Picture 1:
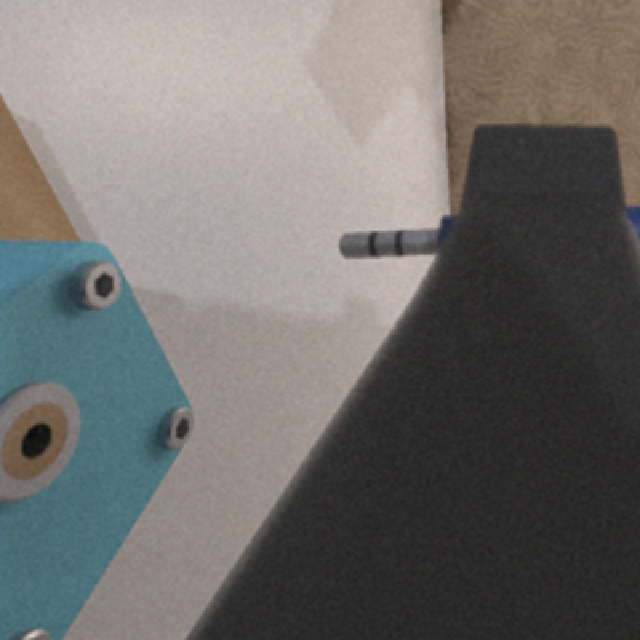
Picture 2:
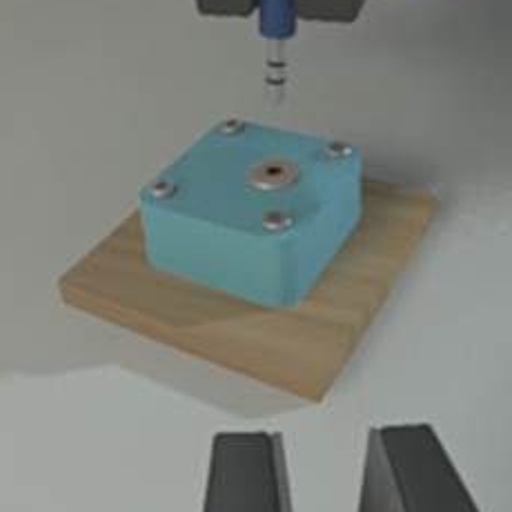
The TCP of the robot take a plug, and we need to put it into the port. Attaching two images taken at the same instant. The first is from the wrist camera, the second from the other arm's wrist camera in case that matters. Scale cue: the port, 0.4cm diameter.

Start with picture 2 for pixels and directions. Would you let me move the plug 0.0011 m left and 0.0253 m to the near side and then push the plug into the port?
No. That move goes the wrong way. Swing the plug's rear end 5° left, pivoting on its tip. Shift the plug 0.0011 m left and 0.0253 m to the far side. Then slide it straight in.
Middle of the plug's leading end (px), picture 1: (342, 246)
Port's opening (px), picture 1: (36, 440)
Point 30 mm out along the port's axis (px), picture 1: (293, 446)
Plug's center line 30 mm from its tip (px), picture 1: (565, 235)
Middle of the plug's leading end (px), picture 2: (275, 100)
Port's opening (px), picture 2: (273, 171)
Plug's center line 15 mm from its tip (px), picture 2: (277, 26)
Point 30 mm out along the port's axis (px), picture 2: (266, 53)
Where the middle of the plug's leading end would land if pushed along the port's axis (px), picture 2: (282, 235)
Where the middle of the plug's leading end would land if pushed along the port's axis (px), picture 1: (110, 241)
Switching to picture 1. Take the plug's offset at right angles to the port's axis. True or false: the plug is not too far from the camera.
False
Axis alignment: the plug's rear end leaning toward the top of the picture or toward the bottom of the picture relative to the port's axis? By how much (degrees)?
Up, 3°
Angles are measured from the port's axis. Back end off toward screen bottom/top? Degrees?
Toward screen top, 3°
